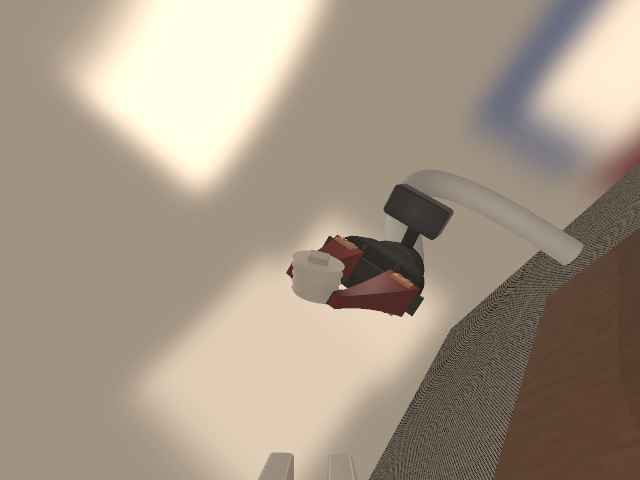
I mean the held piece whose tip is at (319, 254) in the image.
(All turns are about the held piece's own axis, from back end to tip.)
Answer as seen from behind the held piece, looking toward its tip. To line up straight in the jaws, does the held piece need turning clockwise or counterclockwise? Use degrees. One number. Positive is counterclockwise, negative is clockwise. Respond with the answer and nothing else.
25
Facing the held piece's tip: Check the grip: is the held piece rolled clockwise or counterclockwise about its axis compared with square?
counterclockwise
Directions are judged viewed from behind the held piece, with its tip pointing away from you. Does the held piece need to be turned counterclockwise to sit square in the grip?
yes
